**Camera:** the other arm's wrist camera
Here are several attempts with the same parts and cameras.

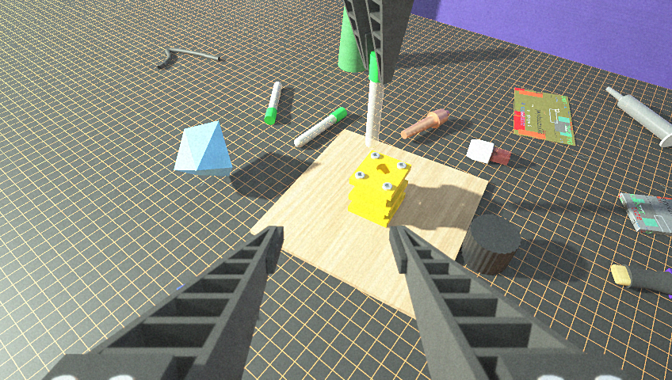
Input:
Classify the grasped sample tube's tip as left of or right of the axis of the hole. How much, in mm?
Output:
Left, 11 mm
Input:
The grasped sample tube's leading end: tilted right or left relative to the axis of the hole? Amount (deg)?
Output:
0°
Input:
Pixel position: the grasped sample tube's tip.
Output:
(371, 146)
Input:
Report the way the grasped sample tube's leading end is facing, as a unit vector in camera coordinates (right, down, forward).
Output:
[-0.01, 0.69, 0.72]
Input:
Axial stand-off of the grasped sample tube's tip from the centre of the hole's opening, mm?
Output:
17 mm

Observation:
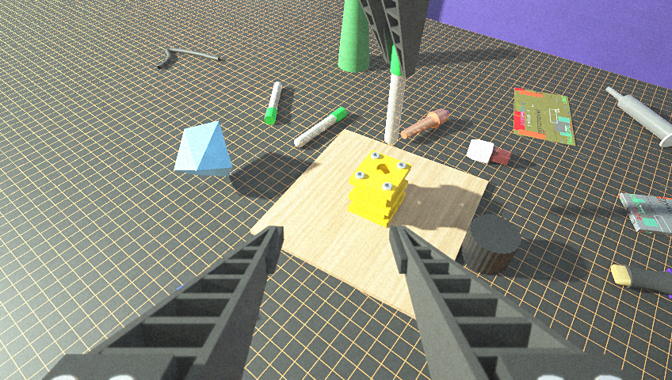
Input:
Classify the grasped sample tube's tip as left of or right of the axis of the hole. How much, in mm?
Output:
Right, 2 mm
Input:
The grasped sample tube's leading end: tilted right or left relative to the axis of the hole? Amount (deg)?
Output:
Right, 1°
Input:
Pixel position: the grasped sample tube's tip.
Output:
(390, 143)
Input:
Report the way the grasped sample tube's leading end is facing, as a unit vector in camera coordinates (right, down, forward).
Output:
[0.00, 0.70, 0.71]
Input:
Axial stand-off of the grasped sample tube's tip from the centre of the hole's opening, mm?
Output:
23 mm

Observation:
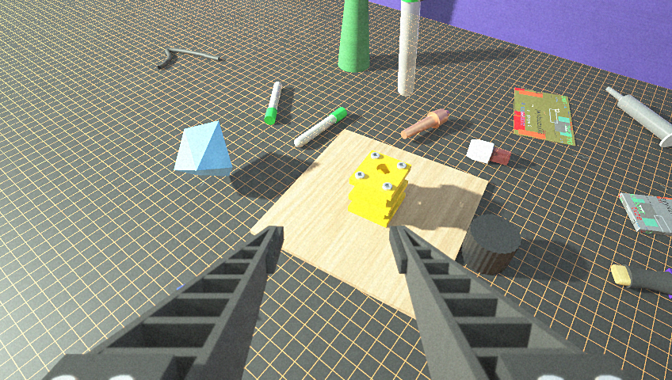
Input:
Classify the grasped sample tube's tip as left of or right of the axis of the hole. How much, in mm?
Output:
Right, 6 mm
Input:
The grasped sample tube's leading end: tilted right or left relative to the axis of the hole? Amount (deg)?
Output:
Right, 5°
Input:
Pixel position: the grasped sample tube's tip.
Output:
(405, 94)
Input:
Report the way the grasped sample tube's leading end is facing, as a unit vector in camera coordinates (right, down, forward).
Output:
[0.09, 0.65, 0.75]
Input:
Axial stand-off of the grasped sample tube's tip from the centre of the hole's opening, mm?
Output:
68 mm

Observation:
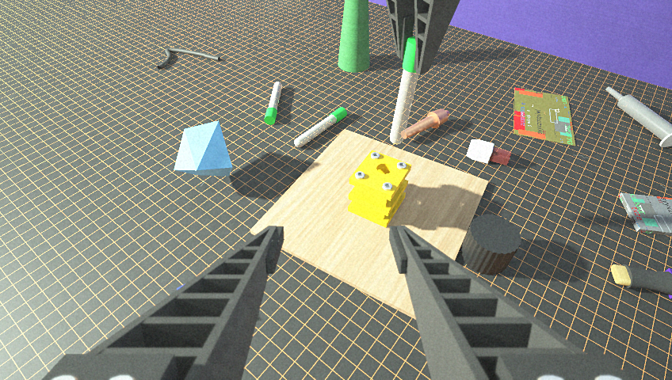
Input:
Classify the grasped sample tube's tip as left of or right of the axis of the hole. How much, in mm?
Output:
Right, 5 mm
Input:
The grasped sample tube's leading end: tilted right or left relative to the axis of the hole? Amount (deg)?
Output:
Left, 3°
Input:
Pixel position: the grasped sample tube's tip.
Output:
(395, 142)
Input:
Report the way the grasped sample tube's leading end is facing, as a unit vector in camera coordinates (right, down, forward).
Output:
[-0.06, 0.69, 0.72]
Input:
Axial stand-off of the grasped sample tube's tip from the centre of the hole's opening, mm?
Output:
30 mm

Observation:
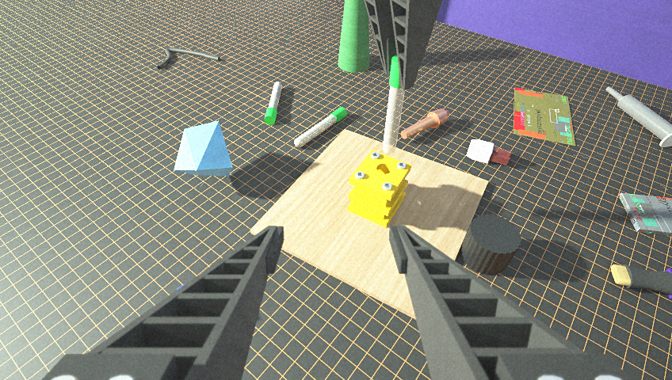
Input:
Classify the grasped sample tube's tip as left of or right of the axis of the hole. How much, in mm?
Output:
Right, 1 mm
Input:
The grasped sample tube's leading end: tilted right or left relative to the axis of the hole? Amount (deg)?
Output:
0°
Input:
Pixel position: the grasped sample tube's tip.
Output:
(388, 152)
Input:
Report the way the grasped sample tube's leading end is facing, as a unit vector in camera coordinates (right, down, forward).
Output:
[-0.01, 0.69, 0.72]
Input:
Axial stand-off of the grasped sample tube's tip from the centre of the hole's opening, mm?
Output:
18 mm

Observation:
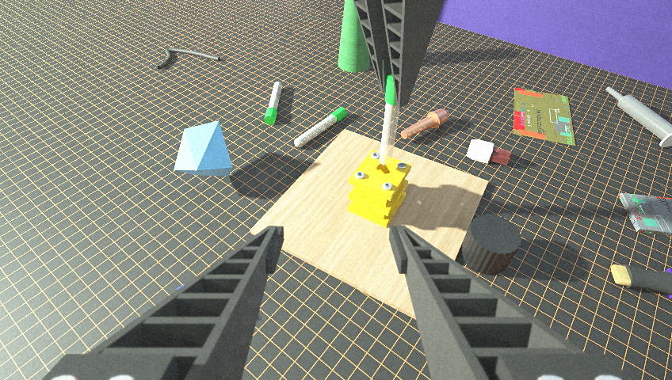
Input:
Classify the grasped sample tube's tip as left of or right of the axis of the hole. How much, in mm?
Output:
0 mm
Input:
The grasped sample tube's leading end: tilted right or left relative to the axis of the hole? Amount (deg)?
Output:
0°
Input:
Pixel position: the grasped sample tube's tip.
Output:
(384, 163)
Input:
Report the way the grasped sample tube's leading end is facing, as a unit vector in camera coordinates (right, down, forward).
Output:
[-0.01, 0.69, 0.72]
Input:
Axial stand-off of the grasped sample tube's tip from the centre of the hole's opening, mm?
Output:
5 mm

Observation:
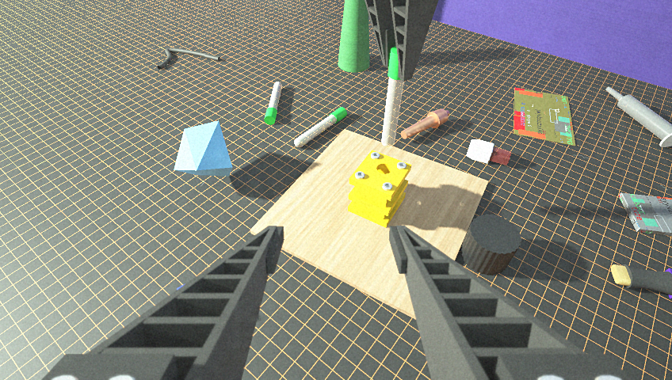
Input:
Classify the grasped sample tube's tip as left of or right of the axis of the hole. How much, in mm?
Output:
0 mm
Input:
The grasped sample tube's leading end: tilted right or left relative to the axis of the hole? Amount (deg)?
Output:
0°
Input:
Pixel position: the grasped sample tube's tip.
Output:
(387, 145)
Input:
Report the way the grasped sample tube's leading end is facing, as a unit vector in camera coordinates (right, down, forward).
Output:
[-0.01, 0.69, 0.72]
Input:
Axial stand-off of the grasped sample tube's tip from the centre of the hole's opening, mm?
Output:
21 mm

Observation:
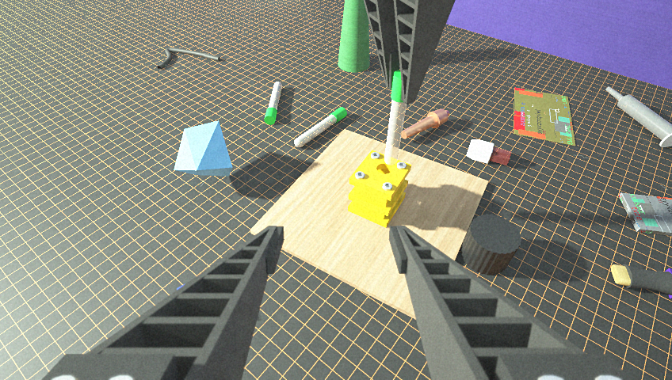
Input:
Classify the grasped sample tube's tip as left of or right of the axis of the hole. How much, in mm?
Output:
Right, 4 mm
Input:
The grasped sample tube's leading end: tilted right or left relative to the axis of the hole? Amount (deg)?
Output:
0°
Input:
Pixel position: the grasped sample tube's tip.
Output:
(390, 163)
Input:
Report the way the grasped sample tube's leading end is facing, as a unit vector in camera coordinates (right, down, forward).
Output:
[-0.01, 0.69, 0.72]
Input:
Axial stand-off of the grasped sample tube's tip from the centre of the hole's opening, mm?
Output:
10 mm
